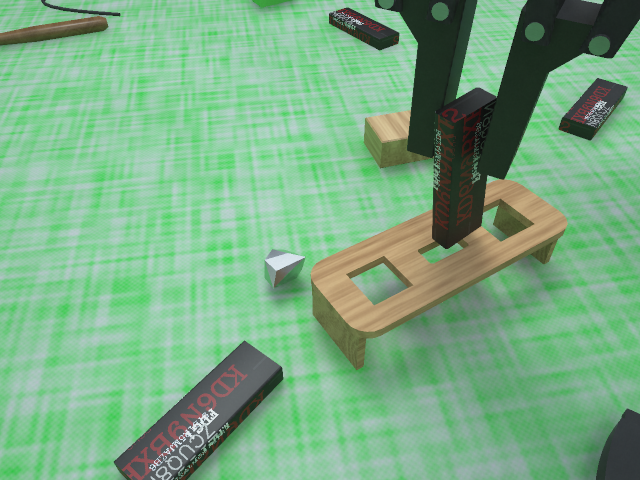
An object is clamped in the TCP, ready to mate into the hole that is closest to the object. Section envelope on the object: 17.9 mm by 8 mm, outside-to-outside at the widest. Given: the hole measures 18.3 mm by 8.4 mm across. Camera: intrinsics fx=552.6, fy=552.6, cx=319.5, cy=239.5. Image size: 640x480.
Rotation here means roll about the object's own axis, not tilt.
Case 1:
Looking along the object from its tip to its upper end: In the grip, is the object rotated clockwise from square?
no
